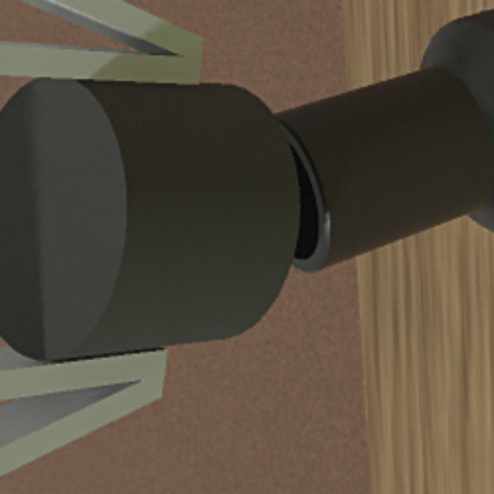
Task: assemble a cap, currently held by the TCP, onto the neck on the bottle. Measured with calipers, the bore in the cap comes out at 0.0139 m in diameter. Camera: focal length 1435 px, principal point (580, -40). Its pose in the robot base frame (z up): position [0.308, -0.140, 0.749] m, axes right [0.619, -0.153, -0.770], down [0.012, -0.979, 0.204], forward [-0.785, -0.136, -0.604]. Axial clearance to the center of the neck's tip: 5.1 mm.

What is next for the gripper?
Tilt the cap's tail end 13.4° down in the image and 17.9° away from the camera, pivoting on its leading end. Then guide it straight on.

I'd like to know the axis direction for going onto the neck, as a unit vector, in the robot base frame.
[0.00, 0.00, -1.00]

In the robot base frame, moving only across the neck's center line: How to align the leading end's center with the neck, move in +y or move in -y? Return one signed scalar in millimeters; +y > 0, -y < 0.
0

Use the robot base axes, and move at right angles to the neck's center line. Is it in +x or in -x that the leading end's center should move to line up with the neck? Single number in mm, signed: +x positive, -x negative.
0

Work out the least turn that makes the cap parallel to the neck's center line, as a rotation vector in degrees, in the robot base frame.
[18, -13, 0]

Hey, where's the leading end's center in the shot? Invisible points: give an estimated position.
(219, 209)

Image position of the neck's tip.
(285, 195)

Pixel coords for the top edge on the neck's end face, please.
(261, 117)

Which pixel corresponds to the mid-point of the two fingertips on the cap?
(160, 210)

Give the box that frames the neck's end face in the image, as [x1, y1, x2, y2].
[246, 116, 326, 273]

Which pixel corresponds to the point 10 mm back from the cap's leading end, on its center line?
(97, 213)

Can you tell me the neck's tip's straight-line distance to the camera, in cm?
11.0 cm

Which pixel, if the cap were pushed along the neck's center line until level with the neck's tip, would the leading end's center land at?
(282, 188)

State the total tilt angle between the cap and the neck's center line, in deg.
22.3°
